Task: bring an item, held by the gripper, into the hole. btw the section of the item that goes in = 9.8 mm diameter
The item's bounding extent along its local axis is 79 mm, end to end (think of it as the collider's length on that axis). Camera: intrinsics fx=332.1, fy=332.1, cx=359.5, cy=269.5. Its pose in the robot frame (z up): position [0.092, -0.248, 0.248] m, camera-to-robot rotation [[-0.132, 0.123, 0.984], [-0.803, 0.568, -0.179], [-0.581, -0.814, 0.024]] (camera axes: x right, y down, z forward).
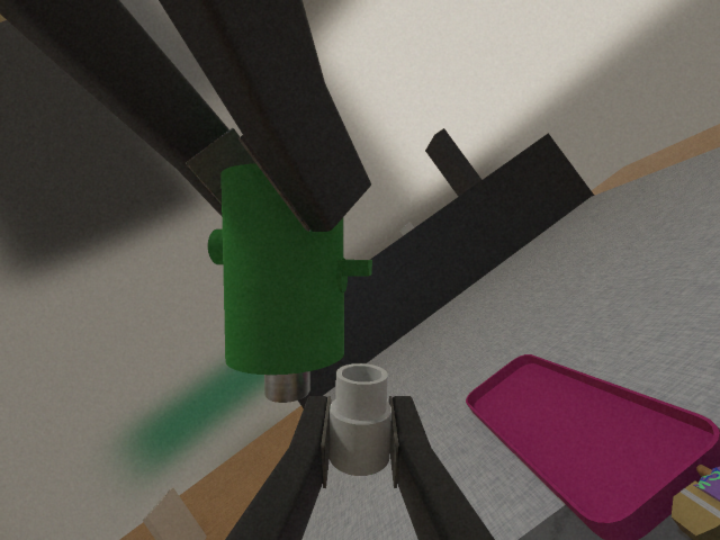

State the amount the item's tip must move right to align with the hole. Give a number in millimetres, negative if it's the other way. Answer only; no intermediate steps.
18.0
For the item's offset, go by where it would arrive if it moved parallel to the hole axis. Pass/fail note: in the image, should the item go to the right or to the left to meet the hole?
To the right
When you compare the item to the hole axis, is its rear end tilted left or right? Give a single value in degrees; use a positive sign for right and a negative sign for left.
-2
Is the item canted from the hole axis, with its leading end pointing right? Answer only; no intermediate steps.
Yes
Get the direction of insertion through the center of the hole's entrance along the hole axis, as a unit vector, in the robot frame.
[0.22, 0.58, -0.79]
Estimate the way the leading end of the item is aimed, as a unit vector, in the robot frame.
[0.17, 0.56, -0.81]
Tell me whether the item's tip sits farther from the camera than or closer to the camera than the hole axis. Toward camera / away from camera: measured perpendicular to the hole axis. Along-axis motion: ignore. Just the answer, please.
Closer
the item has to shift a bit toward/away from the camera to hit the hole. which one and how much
away, 17.3 mm
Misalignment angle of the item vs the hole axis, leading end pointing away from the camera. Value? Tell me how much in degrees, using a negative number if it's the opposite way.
-2
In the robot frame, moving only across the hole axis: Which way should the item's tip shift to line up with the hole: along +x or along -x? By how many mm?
+x, 16.1 mm
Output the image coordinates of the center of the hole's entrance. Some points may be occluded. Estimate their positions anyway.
[362, 373]
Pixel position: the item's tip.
[287, 393]
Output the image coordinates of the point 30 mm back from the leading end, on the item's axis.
[285, 256]
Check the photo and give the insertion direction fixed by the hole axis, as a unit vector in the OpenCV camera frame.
[-0.03, 1.00, 0.09]
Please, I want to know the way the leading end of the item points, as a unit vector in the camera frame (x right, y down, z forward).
[0.00, 1.00, 0.05]
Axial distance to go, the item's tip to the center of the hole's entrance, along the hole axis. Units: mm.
2.7 mm
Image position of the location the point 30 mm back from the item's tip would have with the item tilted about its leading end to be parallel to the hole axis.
[289, 256]
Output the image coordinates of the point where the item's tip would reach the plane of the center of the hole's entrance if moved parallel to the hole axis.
[287, 404]
